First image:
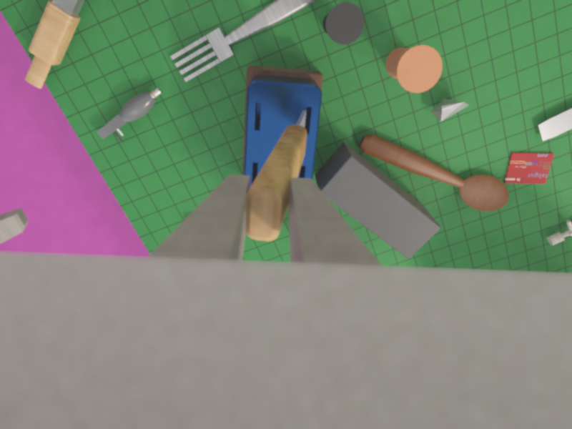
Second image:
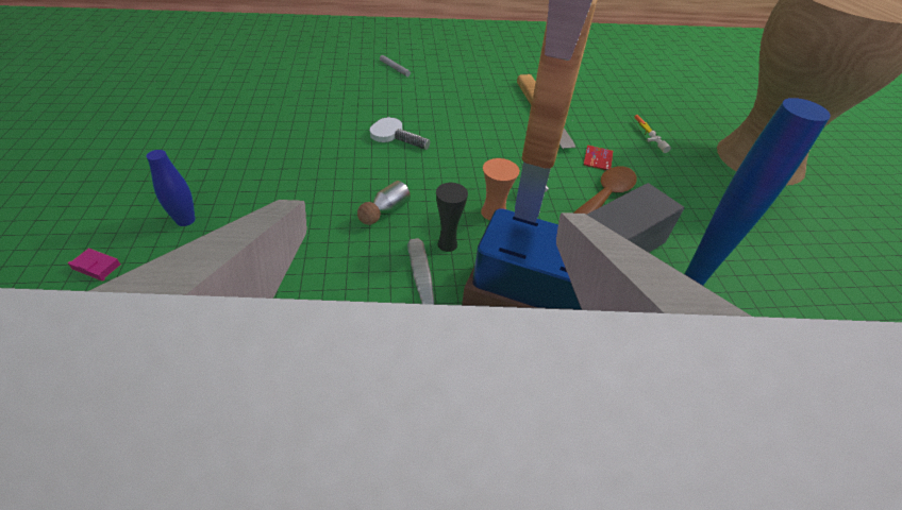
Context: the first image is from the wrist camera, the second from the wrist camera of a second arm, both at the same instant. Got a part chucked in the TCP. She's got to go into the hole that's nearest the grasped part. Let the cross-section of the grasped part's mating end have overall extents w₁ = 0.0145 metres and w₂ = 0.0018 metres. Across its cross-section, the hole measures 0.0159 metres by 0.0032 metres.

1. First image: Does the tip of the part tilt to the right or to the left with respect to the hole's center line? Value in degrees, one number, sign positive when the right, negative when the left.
9
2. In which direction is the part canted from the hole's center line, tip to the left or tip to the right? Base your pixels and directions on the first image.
Right
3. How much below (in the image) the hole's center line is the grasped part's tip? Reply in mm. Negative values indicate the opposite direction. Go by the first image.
-0.4
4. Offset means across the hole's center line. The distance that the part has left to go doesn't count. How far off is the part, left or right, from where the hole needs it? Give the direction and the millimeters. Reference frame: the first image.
2.2 mm left
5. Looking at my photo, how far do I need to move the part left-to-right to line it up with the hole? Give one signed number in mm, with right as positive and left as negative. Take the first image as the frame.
+2.2 mm
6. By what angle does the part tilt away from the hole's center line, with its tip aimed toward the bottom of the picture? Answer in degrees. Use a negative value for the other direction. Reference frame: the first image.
0
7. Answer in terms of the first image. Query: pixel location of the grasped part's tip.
(304, 121)
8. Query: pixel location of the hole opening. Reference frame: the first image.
(307, 120)
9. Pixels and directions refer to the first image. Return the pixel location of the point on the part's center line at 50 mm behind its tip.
(294, 143)
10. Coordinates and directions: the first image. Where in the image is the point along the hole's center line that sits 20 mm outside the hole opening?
(310, 128)
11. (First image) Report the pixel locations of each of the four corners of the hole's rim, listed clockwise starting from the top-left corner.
(306, 106), (311, 107), (309, 134), (303, 134)
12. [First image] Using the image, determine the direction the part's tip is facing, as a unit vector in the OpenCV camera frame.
[0.13, -0.40, 0.90]
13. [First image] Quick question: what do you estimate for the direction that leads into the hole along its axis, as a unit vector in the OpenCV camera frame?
[-0.02, -0.41, 0.91]
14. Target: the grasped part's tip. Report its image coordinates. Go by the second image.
(525, 219)
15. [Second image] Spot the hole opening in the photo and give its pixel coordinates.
(525, 221)
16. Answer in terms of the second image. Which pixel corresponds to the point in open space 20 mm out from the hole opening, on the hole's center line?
(531, 196)
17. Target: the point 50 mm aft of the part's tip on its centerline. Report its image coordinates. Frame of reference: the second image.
(538, 157)
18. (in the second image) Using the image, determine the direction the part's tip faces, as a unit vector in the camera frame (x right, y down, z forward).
[-0.02, 0.58, 0.81]
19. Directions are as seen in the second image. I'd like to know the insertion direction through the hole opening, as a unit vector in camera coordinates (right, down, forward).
[-0.07, 0.69, 0.72]
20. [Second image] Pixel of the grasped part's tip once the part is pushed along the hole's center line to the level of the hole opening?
(524, 223)
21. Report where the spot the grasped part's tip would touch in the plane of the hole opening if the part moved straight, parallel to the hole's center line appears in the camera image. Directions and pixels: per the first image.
(304, 120)
